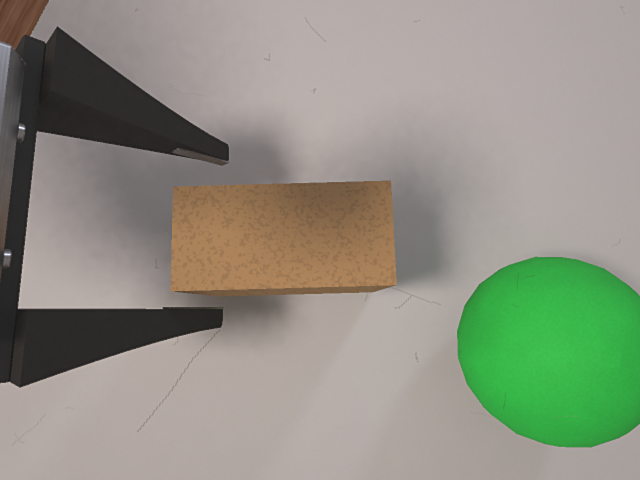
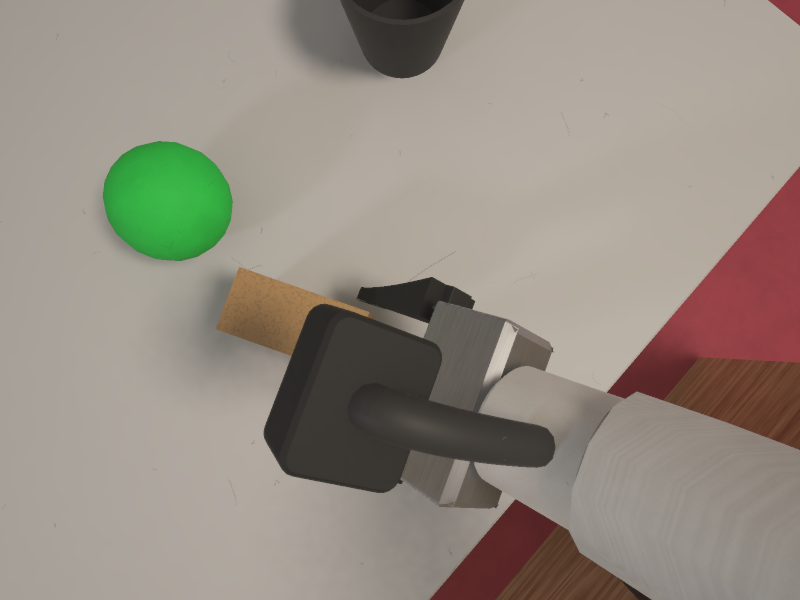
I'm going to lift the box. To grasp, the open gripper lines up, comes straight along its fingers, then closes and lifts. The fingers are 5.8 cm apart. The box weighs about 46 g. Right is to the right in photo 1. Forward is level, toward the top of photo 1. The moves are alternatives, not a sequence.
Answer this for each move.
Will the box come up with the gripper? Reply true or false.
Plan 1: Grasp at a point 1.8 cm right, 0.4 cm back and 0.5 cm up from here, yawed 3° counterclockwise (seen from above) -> true
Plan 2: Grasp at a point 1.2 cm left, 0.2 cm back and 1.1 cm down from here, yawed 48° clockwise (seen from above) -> false
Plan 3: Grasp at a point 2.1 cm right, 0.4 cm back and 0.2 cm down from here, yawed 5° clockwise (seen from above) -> true
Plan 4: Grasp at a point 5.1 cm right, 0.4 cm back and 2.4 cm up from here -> true
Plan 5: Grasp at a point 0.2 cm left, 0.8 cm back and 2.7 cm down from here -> true
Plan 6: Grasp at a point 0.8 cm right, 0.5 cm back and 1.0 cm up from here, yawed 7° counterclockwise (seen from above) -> true
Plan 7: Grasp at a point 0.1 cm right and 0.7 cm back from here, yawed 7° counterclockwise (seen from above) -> true
